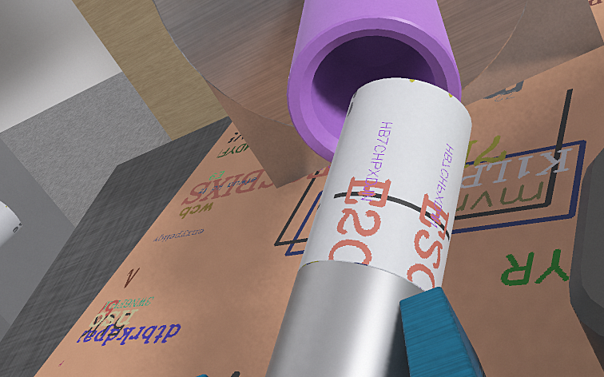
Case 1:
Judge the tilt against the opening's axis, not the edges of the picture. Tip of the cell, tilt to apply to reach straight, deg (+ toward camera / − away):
-26°
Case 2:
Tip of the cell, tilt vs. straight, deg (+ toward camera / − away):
26°
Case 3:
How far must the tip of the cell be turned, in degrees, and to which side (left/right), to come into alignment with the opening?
16 degrees, left
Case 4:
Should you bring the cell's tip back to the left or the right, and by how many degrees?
The left, 16°
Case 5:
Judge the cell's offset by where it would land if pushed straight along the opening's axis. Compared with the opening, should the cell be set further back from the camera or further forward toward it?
Further back
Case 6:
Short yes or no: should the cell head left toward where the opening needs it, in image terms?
Yes
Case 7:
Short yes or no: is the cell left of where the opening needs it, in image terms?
No
